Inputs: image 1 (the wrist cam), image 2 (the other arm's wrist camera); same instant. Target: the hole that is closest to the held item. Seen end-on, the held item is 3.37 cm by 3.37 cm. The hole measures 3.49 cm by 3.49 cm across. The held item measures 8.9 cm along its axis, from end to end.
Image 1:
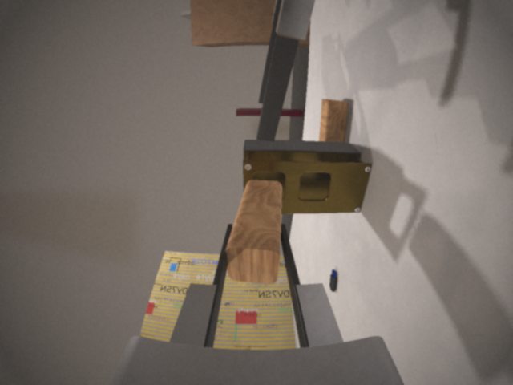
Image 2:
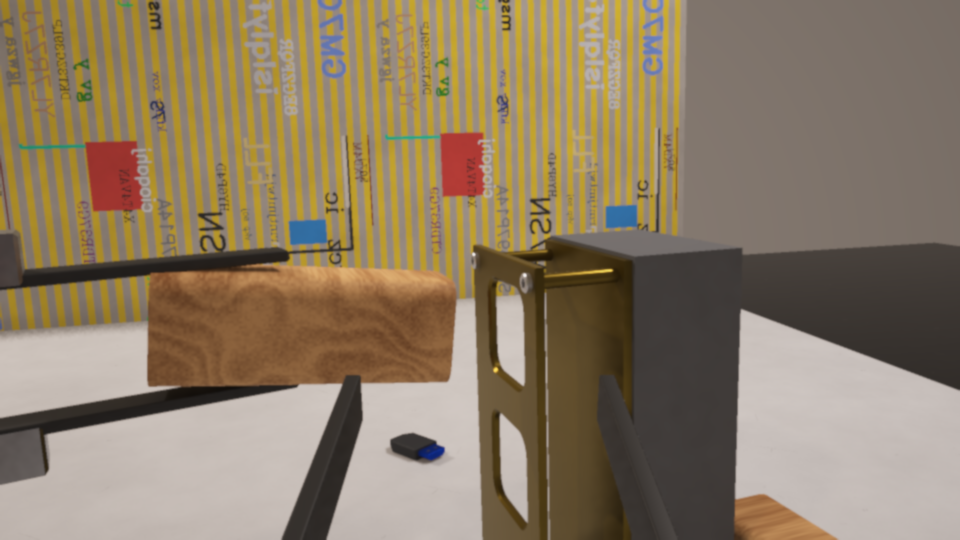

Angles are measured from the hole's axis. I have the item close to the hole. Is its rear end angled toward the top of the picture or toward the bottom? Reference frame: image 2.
Top
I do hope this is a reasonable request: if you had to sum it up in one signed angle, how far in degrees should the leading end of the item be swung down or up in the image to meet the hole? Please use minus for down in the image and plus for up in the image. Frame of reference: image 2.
+6°
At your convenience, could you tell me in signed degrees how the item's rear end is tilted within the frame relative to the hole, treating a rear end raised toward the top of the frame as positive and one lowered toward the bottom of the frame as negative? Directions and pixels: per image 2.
+6°
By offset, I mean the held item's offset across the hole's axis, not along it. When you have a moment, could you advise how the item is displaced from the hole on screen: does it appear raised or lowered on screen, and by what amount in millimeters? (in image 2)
Raised, 5.1 mm
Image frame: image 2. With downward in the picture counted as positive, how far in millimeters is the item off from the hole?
-5.1 mm
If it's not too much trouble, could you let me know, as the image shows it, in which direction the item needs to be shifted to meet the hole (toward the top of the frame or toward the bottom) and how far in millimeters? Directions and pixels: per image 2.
Toward the bottom of the frame, 5.1 mm
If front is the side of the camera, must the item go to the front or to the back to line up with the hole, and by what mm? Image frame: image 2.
To the back, 4.8 mm.
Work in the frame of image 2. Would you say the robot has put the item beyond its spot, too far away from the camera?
No
